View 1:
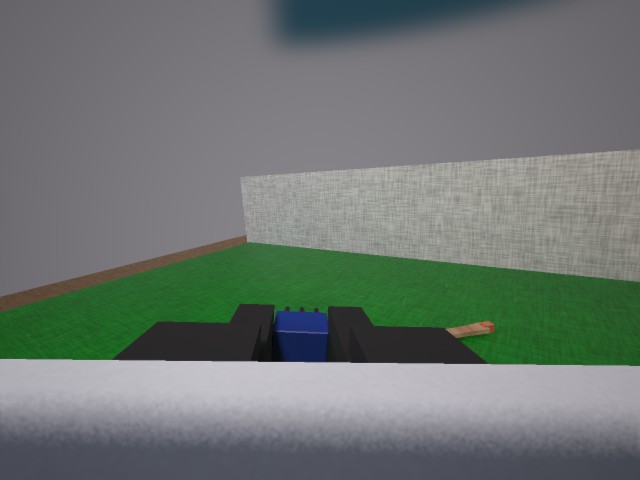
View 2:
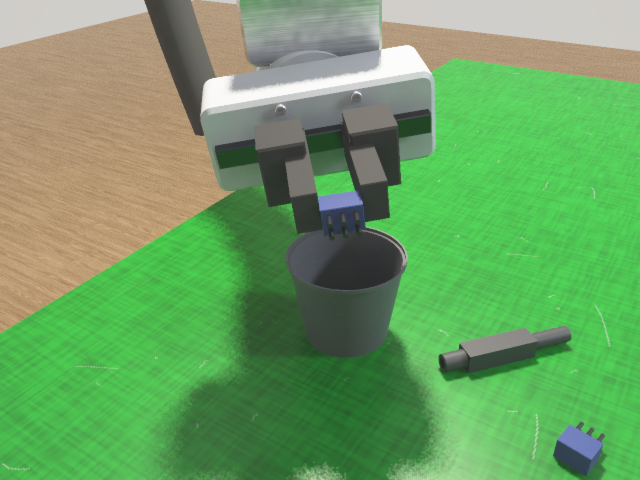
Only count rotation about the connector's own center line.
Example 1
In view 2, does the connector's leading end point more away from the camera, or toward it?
Toward
